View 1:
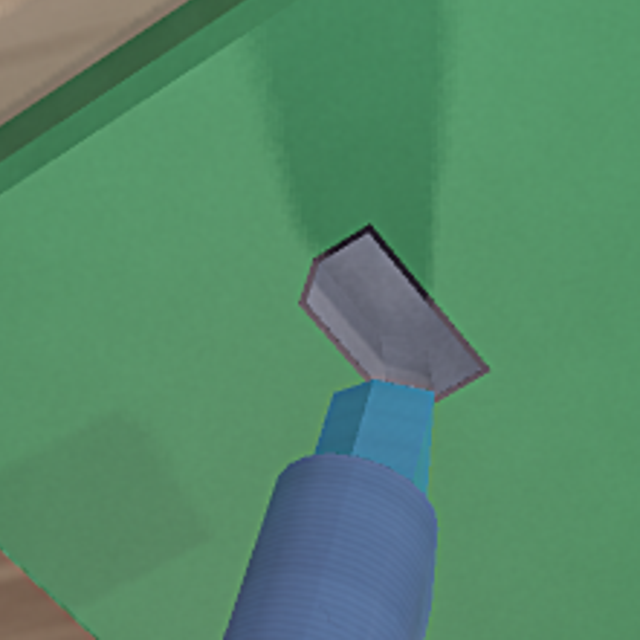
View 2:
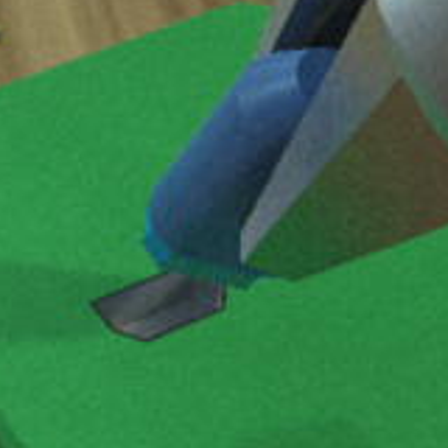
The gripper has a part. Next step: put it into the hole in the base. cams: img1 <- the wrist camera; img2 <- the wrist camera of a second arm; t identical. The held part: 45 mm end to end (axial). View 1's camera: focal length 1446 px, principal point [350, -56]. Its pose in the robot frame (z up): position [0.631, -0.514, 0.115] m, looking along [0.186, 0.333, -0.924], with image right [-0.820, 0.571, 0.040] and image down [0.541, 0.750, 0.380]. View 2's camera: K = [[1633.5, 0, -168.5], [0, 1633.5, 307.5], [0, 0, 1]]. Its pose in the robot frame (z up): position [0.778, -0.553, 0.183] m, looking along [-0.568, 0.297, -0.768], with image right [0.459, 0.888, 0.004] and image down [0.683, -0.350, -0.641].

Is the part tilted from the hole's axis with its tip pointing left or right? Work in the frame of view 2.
left

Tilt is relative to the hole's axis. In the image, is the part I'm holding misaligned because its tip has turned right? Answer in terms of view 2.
No

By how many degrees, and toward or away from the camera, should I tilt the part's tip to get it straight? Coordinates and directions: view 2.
14 degrees, toward the camera.

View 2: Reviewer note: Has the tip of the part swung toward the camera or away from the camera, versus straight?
The tip has swung 14° away from the camera.

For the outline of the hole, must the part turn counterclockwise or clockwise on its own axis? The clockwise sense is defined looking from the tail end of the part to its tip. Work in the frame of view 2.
counterclockwise

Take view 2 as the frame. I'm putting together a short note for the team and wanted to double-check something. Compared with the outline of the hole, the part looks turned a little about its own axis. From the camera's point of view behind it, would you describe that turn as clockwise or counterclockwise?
Clockwise

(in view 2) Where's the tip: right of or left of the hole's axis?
right

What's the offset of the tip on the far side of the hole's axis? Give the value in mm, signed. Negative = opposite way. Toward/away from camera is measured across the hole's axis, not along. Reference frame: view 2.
-0.5

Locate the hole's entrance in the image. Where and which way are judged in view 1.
[386, 326]

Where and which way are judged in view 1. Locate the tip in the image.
[381, 450]

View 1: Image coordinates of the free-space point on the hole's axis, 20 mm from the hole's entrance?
[403, 492]

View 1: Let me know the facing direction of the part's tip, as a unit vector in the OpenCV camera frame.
[0.24, -0.54, 0.81]

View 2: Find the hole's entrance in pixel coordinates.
[165, 302]

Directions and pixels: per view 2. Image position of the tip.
[204, 253]

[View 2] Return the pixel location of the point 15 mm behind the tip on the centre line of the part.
[248, 204]

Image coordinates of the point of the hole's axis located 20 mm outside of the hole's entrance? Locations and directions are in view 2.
[190, 202]

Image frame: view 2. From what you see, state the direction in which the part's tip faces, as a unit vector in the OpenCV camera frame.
[-0.15, 0.37, 0.92]

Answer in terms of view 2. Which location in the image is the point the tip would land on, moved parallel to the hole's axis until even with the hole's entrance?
[189, 310]

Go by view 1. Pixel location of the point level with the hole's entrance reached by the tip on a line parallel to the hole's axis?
[373, 356]
